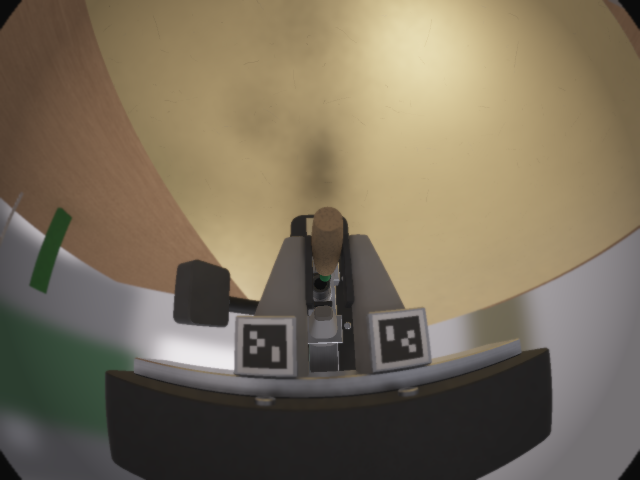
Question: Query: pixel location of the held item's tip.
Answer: (325, 276)
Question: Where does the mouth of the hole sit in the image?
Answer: (320, 283)
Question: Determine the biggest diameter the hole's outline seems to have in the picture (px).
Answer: 12 px
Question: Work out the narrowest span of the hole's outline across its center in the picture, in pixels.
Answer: 12 px
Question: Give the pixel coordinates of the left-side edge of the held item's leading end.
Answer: (319, 276)
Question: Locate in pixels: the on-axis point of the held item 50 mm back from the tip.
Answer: (328, 220)
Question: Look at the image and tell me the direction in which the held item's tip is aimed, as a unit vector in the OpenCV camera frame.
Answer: [0.00, 0.46, 0.89]
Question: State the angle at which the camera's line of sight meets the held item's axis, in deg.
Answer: 19°
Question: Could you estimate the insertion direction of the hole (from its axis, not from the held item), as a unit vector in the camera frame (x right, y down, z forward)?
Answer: [0.00, 0.46, 0.89]
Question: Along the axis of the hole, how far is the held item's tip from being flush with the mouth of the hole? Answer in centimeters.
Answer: 0.08 cm
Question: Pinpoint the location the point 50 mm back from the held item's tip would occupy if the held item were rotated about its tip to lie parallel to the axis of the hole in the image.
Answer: (328, 220)
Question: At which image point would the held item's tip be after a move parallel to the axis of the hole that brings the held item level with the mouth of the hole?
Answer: (324, 277)
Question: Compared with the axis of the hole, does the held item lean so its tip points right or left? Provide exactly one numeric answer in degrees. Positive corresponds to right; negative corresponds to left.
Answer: 0
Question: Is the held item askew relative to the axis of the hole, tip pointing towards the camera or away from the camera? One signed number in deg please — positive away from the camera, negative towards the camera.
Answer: 0
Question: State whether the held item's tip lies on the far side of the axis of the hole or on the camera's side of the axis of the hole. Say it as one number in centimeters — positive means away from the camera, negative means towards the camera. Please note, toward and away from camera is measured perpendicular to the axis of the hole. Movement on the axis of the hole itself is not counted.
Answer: 0.34
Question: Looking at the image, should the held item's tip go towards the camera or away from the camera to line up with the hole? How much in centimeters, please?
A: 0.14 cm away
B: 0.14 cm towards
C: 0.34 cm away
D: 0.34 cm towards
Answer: D
